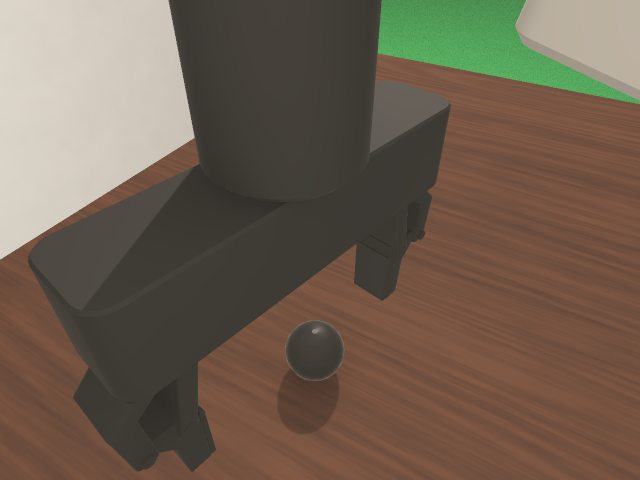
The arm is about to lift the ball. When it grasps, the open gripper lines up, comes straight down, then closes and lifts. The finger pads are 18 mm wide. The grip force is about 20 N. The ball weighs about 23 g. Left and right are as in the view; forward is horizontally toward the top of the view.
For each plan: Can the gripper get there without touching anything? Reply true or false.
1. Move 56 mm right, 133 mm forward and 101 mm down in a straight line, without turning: false
